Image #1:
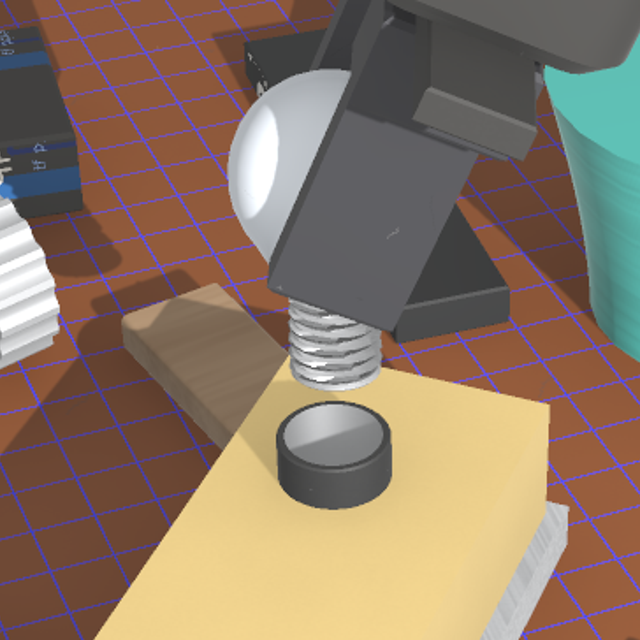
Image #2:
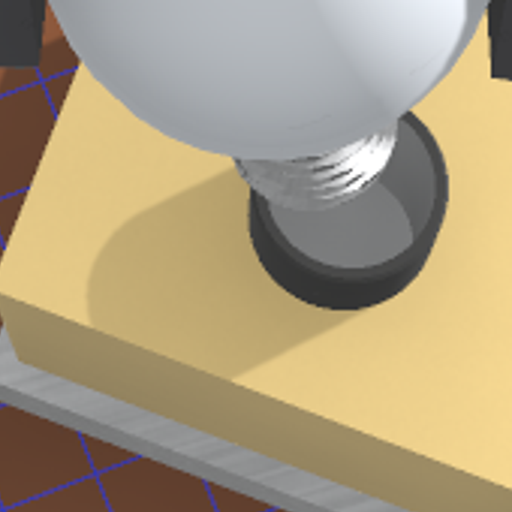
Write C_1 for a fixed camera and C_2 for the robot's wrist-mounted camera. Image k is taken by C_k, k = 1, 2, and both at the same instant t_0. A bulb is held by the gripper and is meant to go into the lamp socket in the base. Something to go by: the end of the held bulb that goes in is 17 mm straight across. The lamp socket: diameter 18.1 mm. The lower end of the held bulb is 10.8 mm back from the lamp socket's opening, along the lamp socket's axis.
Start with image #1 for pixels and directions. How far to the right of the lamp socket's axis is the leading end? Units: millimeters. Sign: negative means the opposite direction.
1
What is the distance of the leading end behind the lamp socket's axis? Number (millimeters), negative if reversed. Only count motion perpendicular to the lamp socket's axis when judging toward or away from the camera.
5
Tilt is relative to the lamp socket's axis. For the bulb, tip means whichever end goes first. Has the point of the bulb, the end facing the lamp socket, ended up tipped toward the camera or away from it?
Toward the camera
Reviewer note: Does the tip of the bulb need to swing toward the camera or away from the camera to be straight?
The tip needs to swing 9.1° away from the camera.
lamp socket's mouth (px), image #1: (333, 434)
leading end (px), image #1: (335, 371)
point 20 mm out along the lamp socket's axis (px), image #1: (330, 345)
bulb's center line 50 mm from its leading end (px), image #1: (329, 110)
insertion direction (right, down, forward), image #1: [-0.01, 0.74, 0.68]
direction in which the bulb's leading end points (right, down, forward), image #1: [-0.01, 0.83, 0.55]
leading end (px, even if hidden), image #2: (313, 132)
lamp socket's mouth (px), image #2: (350, 184)
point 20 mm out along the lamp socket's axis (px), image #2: (371, 95)
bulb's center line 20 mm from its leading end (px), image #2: (293, 28)
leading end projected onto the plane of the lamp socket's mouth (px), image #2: (305, 177)
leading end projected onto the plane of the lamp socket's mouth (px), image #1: (337, 418)
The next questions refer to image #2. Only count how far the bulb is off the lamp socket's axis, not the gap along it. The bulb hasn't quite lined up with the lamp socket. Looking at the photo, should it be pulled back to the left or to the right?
It should be pulled back to the right.
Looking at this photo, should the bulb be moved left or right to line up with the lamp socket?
It should be moved right.
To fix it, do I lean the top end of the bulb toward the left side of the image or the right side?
Right side
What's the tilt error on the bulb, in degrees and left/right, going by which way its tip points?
9.0° right
